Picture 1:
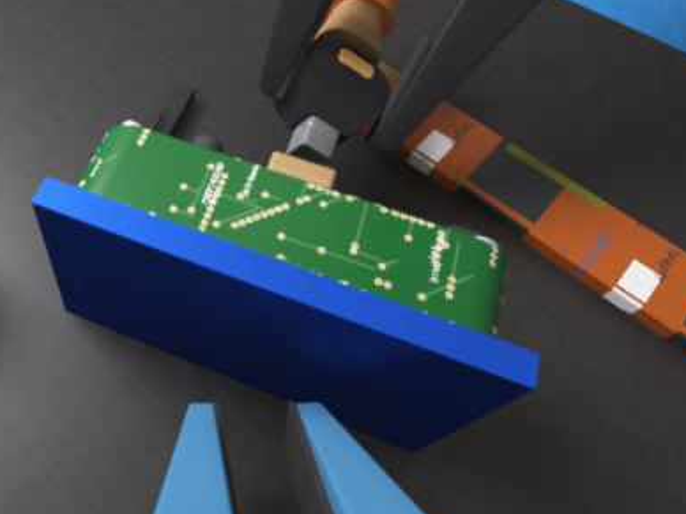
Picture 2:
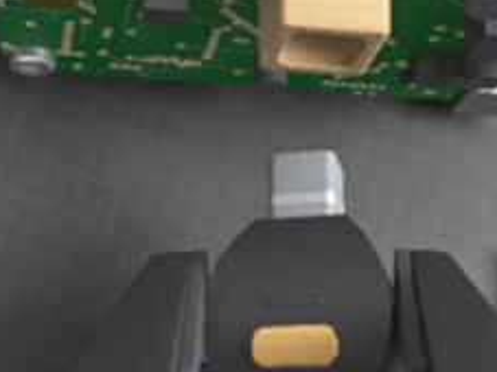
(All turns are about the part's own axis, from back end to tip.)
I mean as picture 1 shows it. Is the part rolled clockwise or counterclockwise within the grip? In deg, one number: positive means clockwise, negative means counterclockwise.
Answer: 11
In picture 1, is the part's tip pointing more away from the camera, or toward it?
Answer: Toward
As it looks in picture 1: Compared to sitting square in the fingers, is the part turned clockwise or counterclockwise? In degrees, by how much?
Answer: Clockwise, 11 deg
